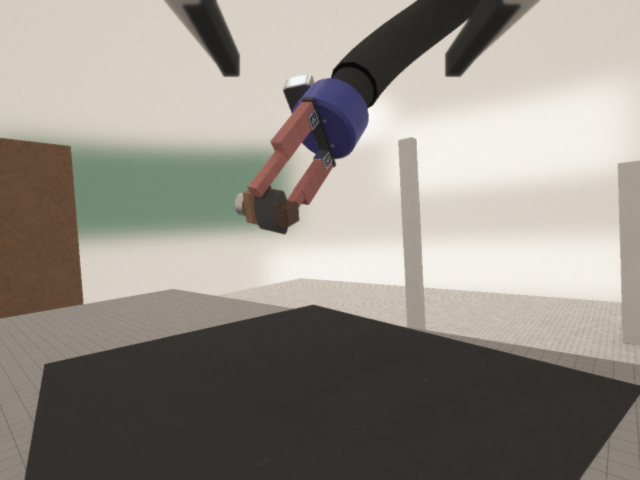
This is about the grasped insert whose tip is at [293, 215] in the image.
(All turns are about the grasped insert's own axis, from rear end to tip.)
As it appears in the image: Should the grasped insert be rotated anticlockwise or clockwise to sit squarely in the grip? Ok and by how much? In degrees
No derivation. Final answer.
Anticlockwise, 28 degrees
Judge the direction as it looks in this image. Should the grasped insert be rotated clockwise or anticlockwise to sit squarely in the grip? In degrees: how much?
Anticlockwise, 28 degrees
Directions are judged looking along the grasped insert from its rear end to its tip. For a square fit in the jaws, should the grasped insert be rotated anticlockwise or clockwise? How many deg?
Clockwise, 28 degrees
